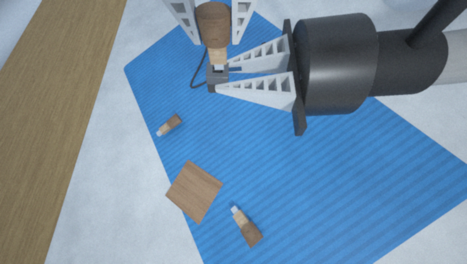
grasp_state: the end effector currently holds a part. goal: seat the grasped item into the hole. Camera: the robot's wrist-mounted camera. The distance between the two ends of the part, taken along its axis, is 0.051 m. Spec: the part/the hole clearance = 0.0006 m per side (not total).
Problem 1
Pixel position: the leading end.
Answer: [219, 67]
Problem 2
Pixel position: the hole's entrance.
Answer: [217, 69]
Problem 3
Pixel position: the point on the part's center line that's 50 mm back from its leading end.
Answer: [213, 11]
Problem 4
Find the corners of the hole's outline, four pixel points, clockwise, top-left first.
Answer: [212, 66], [222, 66], [222, 72], [212, 72]
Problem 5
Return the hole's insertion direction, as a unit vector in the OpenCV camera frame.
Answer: [-0.04, 0.38, 0.93]
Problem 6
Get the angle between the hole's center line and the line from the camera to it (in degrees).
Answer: 42°
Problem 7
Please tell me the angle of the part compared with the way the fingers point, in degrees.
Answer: 0°
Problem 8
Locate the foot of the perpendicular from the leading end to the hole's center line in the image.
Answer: [217, 67]
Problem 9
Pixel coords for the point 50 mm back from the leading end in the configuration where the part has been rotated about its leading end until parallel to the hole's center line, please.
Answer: [216, 9]
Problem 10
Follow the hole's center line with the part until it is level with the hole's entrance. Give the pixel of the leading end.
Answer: [219, 69]
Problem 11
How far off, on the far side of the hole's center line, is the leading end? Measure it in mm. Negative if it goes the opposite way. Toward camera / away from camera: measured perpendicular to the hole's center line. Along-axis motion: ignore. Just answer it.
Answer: -0.3
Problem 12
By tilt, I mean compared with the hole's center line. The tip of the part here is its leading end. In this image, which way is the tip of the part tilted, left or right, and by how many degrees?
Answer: Right, 2 degrees
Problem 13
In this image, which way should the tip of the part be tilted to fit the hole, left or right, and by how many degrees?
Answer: Left, 2 degrees
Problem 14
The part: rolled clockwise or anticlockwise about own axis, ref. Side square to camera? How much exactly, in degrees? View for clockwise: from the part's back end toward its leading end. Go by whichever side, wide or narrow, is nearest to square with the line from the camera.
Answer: Can't tell exactly from this view: probably between 20° clockwise and 14° anticlockwise. A closer look or another angle would help.
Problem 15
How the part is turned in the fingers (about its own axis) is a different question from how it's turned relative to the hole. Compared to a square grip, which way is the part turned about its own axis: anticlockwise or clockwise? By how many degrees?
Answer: Unclear from this view: probably between 17° clockwise and 17° anticlockwise. I'd look again from closer, or from another side.
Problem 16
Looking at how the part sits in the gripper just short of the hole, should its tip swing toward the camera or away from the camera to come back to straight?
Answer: Its tip should swing 2° toward the camera.
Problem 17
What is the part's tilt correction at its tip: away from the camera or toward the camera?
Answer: The tip needs 2° toward the camera.
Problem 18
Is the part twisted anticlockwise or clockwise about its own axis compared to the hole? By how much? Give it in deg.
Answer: Unclear from this view: somewhere between 6° clockwise and 28° anticlockwise. A closer look or another angle would help.
